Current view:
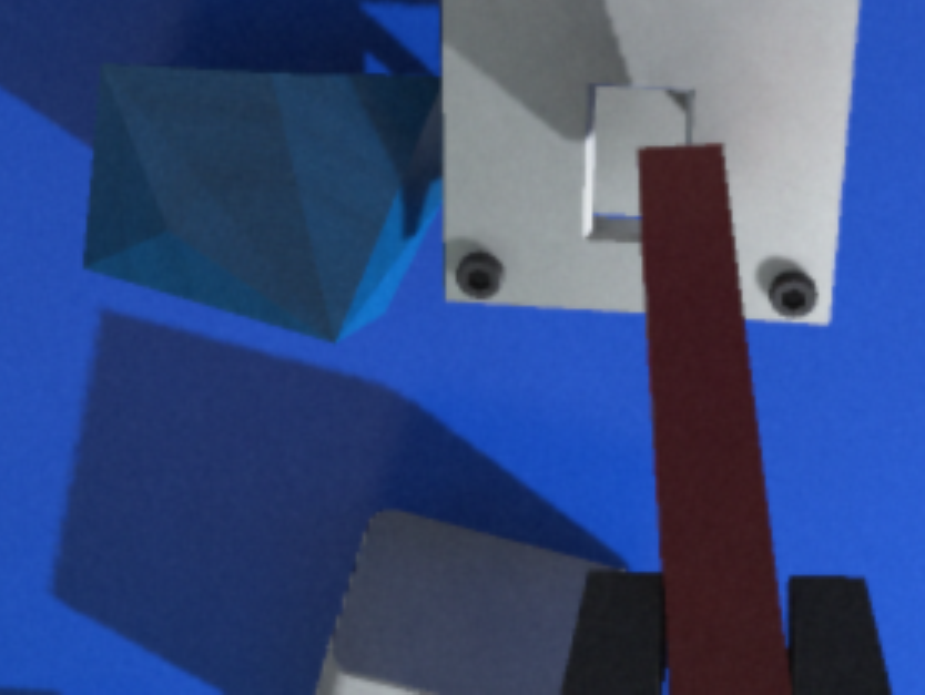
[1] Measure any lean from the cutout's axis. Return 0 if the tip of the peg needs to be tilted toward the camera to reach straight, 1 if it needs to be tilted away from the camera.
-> 1

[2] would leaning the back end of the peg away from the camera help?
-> no

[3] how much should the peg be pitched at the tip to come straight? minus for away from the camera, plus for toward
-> -19°

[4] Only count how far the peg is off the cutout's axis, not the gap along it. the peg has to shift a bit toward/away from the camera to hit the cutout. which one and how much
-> away, 3 mm

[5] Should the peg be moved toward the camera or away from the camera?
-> away from the camera

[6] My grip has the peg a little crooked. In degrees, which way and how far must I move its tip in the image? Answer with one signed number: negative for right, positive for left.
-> -7°

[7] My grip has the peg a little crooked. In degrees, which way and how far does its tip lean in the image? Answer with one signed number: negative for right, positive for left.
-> 7°

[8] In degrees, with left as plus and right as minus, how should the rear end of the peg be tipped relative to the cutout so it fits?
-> +7°

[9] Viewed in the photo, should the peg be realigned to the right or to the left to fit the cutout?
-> Left

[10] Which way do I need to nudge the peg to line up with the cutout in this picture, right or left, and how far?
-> Left, 6 mm

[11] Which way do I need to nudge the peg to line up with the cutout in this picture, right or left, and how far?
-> Left, 6 mm

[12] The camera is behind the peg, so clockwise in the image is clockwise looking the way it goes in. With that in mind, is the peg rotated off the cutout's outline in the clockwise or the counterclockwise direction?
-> It's rotated off in the counterclockwise direction.

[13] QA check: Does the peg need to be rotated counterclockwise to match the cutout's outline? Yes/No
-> No

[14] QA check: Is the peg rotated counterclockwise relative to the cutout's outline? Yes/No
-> Yes
